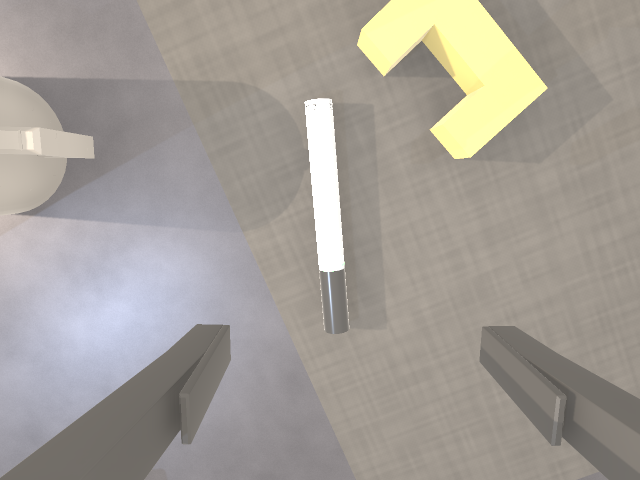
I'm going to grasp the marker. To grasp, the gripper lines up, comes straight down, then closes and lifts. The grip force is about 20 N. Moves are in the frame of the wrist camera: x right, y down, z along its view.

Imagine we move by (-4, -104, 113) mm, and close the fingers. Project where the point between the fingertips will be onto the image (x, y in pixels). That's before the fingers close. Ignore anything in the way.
(331, 116)

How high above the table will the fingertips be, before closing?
6 mm

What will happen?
It's held firmly, and lifts cleanly.
